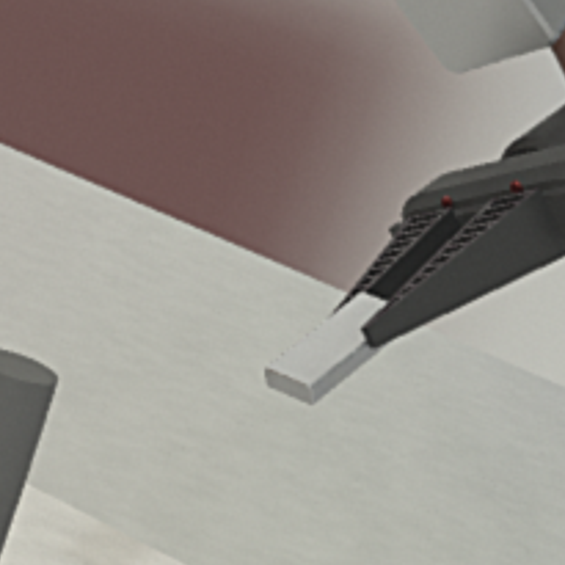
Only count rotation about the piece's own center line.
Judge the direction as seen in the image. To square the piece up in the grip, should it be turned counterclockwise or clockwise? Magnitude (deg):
counterclockwise, 28°
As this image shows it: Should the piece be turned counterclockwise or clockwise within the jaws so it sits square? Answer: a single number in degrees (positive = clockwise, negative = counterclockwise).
-28
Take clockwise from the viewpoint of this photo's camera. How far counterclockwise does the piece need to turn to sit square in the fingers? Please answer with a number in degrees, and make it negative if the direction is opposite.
28
